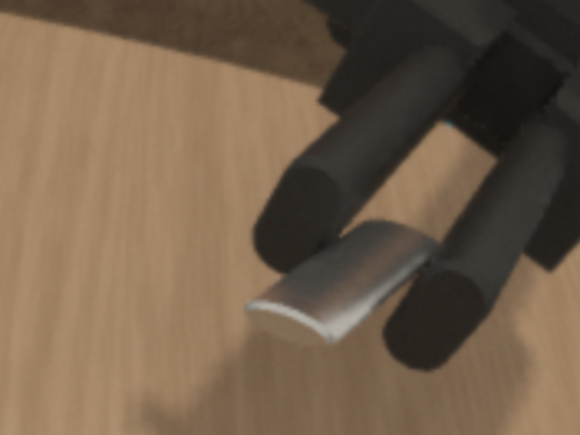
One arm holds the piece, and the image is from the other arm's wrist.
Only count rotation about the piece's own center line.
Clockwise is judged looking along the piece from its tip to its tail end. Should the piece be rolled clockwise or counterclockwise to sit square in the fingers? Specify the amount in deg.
Clockwise, 30°
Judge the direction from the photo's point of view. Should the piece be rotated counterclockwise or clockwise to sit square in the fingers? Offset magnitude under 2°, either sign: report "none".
Clockwise
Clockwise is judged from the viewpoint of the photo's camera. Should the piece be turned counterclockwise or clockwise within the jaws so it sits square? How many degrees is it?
Clockwise, 30°
